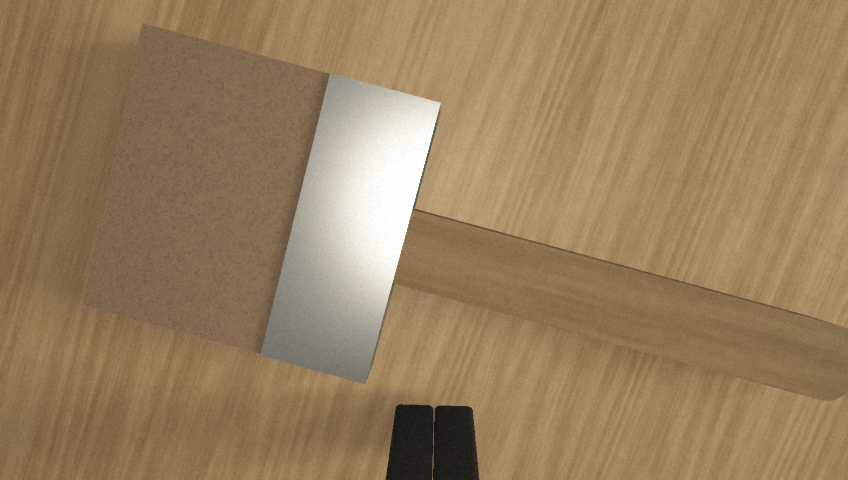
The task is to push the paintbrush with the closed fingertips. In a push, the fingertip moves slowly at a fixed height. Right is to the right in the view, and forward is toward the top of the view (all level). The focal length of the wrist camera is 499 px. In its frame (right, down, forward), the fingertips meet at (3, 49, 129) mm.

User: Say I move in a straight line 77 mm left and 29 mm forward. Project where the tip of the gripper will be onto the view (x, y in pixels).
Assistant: (133, 314)

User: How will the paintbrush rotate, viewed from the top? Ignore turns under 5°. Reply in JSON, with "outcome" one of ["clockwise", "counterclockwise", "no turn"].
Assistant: {"outcome": "no turn"}

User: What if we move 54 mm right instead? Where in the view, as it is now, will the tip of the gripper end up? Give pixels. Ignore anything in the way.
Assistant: (648, 432)
